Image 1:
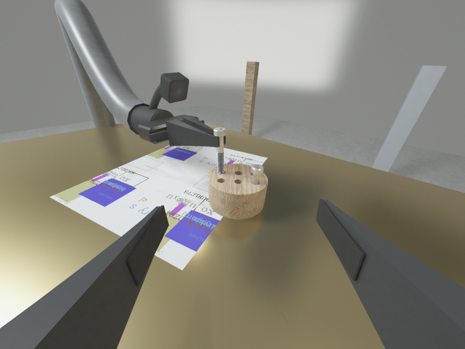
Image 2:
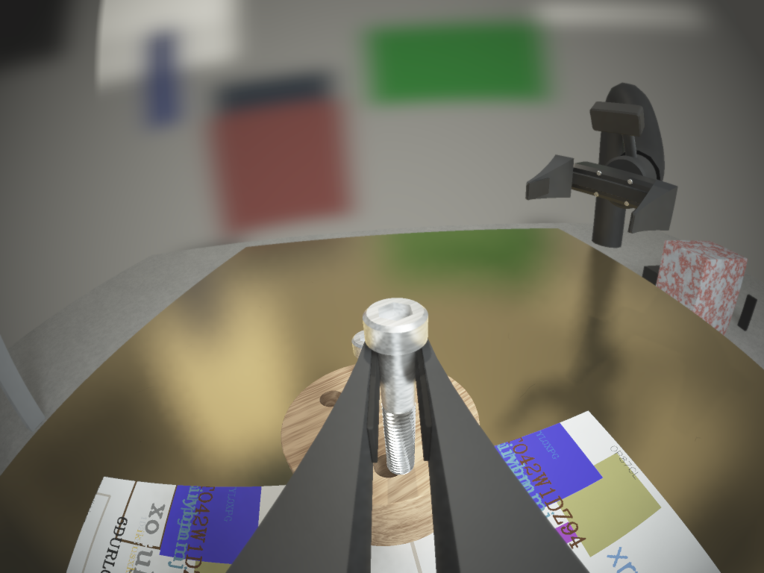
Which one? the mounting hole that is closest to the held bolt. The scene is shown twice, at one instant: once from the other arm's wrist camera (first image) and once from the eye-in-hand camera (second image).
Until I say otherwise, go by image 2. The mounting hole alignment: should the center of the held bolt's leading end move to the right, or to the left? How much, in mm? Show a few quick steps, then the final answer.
Tip at (400, 464), mounting hole at (388, 465)
Gap along the axis ≈ 0.4 mm
Pushed straight in, it lands at (400, 464)
Its miss has a component of 11.7 px to the right
Scale that way ≈ 2.35 px/mm
Offset = 11.7 / 2.35 = 5.0 mm
So: 5.0 mm left
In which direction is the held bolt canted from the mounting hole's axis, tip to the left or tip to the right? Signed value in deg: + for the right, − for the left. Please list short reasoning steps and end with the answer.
Tip at (400, 464)
50 mm back along its center line: (397, 379)
If it were straight, that would be at (394, 376)
The difference has a component of 3.1 px to the right
At about 3.07 px/mm, that's 3.1 / 3.07 = 1.0 mm
Its top leans asin(1.0 / 50) = 1° that way, so its tip points to the left
So: -1
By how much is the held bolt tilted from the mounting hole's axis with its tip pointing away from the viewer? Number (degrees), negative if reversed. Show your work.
Tip at (400, 464)
50 mm back along its center line: (397, 379)
If it were straight, that would be at (394, 376)
The difference has a component of 3.3 px toward the viewer
At about 1.93 px/mm, that's 3.3 / 1.93 = 1.7 mm
Its top leans asin(1.7 / 50) = 2° that way, so its tip points away from the viewer
So: 2
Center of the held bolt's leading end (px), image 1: (220, 173)
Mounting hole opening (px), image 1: (222, 172)
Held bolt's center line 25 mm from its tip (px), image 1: (220, 159)
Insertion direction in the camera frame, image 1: [-0.05, 0.86, 0.50]
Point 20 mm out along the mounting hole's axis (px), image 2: (385, 436)
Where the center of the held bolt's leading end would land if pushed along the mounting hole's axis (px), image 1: (220, 173)
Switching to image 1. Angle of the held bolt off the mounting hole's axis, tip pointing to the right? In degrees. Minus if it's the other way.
2
